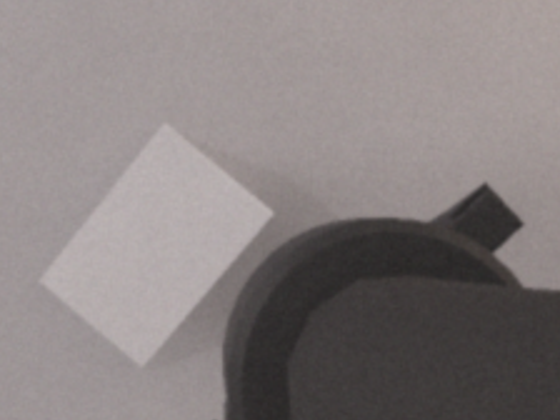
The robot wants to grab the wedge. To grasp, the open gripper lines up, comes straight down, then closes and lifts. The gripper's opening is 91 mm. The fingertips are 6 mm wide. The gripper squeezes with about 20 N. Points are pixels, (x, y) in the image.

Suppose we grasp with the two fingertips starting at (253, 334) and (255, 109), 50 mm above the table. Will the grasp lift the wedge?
No.
